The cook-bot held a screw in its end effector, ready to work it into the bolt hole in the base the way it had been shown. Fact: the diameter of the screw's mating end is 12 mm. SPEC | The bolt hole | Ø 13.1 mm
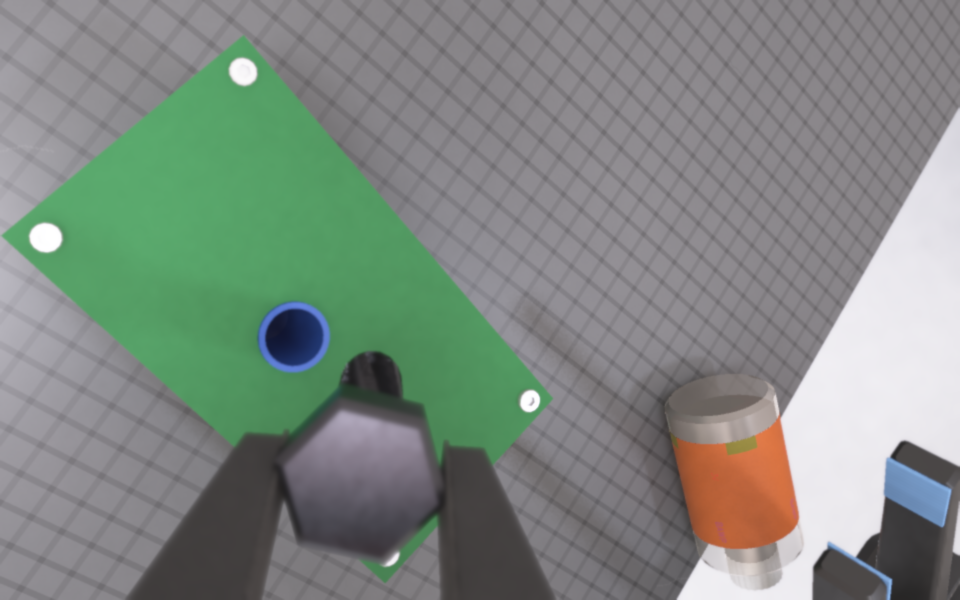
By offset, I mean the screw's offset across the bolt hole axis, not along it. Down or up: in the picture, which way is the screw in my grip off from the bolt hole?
down
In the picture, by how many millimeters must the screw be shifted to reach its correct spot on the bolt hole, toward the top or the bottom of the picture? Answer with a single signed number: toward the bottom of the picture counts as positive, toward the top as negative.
-5.0 mm
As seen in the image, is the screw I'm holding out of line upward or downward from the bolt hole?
downward
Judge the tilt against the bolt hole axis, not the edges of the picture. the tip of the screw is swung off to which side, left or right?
right
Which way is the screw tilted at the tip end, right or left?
Right
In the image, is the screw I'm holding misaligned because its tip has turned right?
Yes
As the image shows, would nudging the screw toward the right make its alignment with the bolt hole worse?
Yes
